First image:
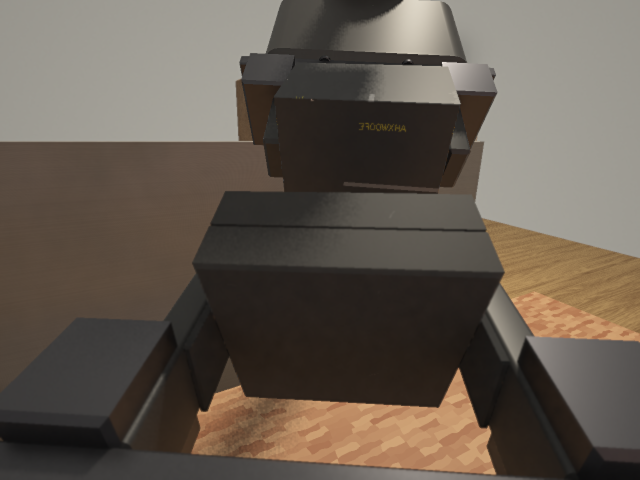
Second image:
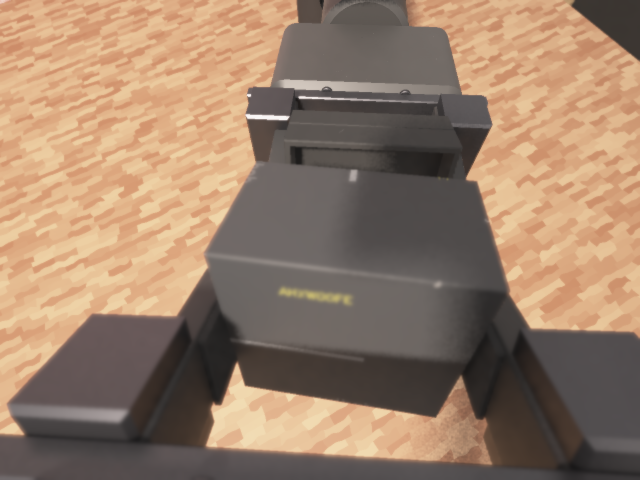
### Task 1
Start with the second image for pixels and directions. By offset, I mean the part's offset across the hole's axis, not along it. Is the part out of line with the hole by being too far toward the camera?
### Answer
Yes

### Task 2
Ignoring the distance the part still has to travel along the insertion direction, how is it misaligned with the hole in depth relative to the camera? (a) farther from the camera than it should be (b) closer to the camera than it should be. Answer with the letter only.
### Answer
b

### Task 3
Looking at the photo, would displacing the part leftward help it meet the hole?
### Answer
No

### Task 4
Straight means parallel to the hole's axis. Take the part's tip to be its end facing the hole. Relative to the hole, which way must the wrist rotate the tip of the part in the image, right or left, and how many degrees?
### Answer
Left, 5.2 degrees

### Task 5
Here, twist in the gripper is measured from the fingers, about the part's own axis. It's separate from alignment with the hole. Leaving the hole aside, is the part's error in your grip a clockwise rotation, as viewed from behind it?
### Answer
Yes

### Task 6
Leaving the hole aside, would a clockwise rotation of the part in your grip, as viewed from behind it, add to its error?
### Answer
Yes

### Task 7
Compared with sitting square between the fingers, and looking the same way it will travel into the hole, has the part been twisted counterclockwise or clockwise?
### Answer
clockwise
